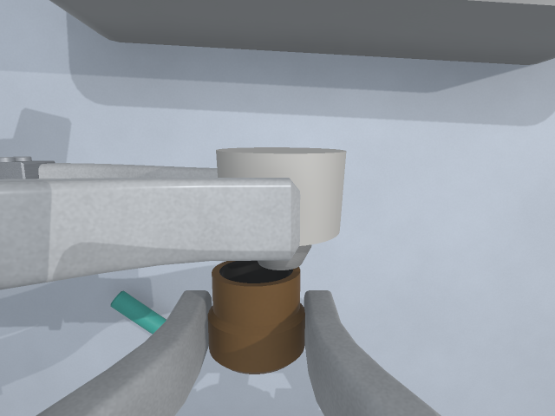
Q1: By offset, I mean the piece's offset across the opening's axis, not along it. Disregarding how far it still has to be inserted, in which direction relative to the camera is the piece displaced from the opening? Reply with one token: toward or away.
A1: toward
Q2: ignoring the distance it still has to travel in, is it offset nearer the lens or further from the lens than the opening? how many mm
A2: nearer the lens, 2.4 mm
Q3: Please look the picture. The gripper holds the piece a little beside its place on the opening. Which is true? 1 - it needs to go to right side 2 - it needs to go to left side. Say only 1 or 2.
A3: 2
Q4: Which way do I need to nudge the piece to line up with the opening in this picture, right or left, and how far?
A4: Left, 6.6 mm
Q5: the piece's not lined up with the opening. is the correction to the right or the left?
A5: to the left
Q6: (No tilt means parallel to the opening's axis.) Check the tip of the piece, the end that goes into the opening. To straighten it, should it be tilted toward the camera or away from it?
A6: Toward the camera
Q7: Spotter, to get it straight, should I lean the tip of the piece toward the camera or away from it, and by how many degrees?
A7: Toward the camera, 3.0°
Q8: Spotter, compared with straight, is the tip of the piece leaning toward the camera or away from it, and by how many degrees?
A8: Away from the camera, 3.0°
